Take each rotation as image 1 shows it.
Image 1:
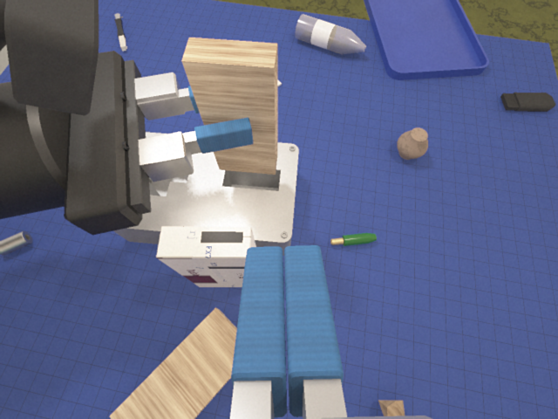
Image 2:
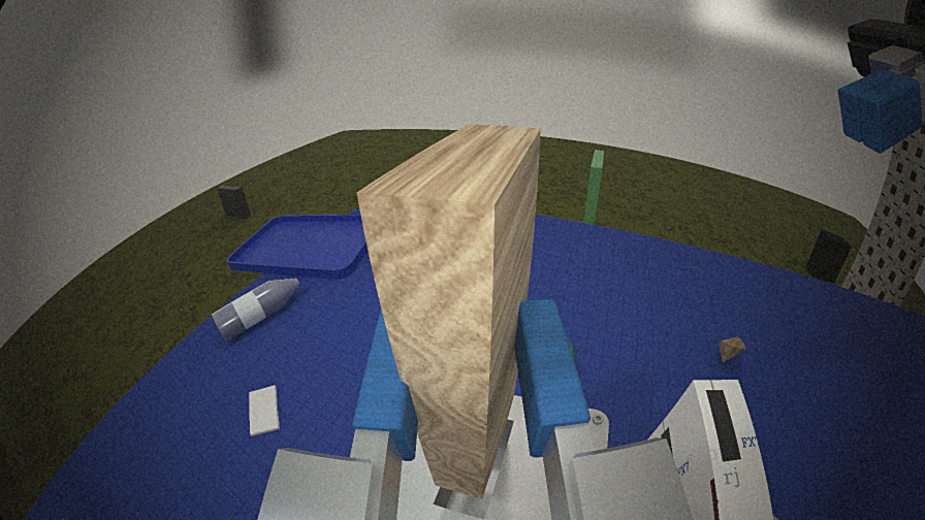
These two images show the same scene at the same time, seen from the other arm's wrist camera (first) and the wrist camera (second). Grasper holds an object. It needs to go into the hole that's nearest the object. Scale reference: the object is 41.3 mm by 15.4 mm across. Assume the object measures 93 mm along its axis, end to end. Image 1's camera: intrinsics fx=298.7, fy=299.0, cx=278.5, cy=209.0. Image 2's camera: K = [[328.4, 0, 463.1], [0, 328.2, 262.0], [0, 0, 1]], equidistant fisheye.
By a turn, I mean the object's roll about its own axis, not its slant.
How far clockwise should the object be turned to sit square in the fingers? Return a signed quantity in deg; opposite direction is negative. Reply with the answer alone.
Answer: -19
